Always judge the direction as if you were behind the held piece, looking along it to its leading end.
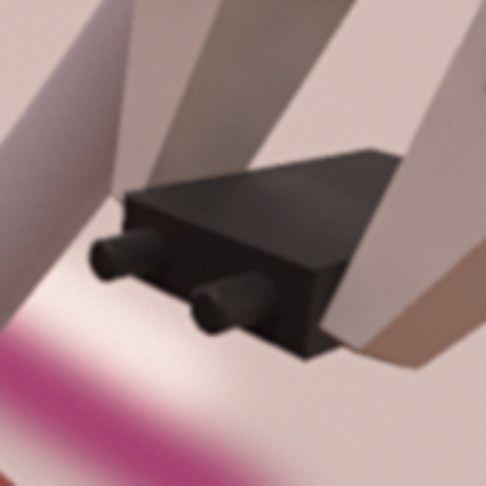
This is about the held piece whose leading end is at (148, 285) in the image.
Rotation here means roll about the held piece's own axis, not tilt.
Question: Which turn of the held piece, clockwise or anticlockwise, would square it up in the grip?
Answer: Anticlockwise
